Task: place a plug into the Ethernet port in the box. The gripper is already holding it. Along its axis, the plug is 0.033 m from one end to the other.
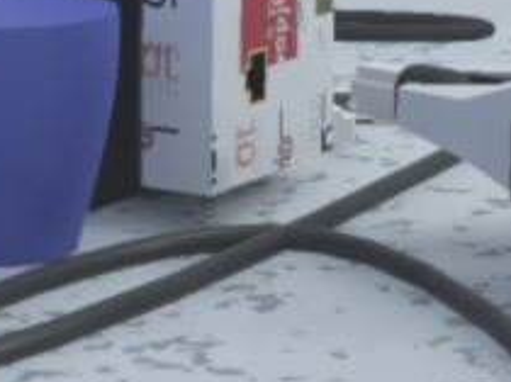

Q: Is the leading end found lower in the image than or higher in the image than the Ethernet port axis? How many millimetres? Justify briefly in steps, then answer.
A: Leading end at (366, 87), Ethernet port at (258, 76)
Gap along the axis ≈ 30.3 mm
Pushed straight in, it lands at (255, 74)
Its miss has a component of 1.9 px toward the top of the picture
Scale that way ≈ 4.22 px/mm
Offset = 1.9 / 4.22 = 0.5 mm
Answer: Higher, 0.5 mm
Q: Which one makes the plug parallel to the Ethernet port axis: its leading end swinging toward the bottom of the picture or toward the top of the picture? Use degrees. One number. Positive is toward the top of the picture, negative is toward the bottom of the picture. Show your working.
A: Leading end at (366, 87)
10 mm back along its center line: (396, 93)
If it were straight, that would be at (403, 91)
The difference has a component of 2.4 px toward the bottom of the picture
At about 4.36 px/mm, that's 2.4 / 4.36 = 0.6 mm
Its rear end leans asin(0.6 / 10) = 3° that way, so its leading end points toward the top of the picture
Answer: -3
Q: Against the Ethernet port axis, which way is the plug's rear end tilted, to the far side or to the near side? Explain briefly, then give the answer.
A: If it were straight, the plug would be seen about 61° from end-on
It's seen about 46° from end-on
Its rear end leans 61 - 46 = 15° to the near side, so its leading end points to the far side
Answer: Near side
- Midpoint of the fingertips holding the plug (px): (423, 96)
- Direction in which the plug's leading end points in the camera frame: [-0.74, -0.04, 0.68]
